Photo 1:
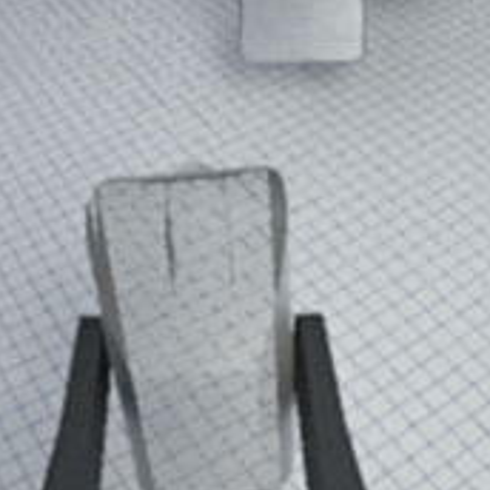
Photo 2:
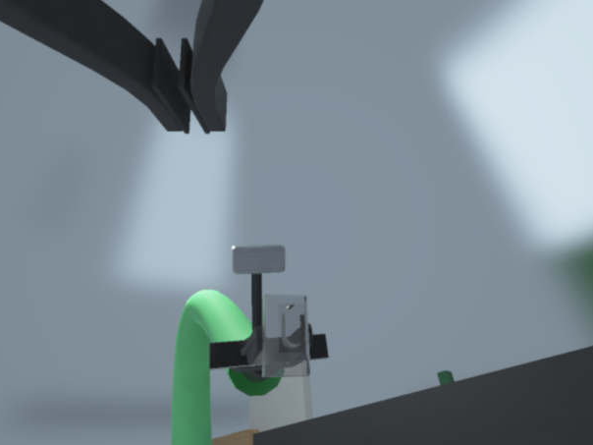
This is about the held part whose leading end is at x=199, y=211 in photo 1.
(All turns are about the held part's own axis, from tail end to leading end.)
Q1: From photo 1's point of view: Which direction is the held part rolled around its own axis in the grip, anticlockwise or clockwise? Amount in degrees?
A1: Anticlockwise, 5°

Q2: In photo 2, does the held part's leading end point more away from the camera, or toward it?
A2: Toward

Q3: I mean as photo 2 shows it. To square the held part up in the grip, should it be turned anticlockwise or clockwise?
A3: Anticlockwise
